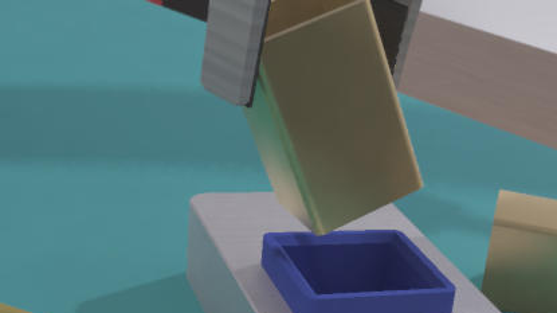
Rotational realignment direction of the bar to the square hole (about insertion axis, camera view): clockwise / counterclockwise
clockwise

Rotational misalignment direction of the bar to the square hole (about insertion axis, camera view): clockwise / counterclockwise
counterclockwise

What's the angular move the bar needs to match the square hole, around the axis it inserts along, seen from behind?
4 degrees clockwise

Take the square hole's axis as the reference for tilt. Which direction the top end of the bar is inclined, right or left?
It is inclined to the left.

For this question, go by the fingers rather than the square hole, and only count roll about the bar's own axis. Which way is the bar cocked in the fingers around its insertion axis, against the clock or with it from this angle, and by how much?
With the clock, 26°

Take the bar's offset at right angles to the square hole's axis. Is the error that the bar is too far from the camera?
Yes

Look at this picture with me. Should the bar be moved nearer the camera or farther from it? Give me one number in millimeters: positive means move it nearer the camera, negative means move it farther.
+7.7 mm

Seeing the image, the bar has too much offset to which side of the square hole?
The left

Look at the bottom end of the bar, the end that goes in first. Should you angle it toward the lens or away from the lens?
toward
